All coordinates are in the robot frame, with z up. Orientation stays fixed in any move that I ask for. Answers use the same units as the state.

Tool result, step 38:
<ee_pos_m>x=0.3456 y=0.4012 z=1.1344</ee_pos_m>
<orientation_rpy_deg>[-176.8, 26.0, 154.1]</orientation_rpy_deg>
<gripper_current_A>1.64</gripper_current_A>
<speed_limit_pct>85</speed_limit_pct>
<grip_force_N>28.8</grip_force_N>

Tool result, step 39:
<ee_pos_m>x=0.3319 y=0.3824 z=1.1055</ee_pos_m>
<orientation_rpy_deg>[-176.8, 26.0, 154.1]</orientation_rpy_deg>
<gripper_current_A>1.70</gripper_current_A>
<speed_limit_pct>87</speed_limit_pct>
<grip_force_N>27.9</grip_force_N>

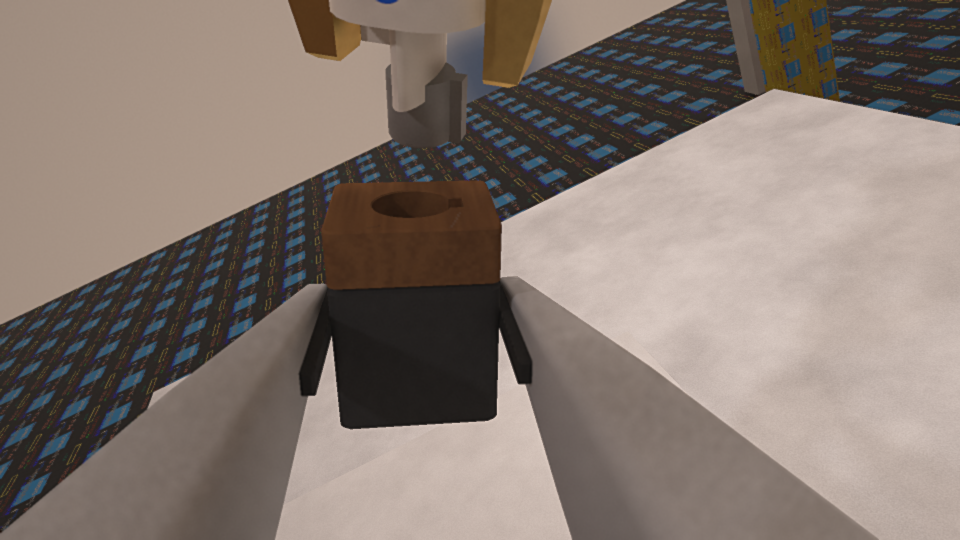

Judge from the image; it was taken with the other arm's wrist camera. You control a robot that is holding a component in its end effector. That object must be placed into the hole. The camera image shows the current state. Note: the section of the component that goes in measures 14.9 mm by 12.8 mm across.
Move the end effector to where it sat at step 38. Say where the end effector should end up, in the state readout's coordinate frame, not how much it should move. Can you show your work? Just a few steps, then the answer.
Now at x=0.3319 y=0.3824 z=1.1055
Move by x=0.0137 y=0.0188 z=0.0289
x: 0.3319 + 0.0137 = 0.3456
y: 0.3824 + 0.0188 = 0.4012
z: 1.1055 + 0.0289 = 1.1344
Final answer: x=0.3456 y=0.4012 z=1.1344
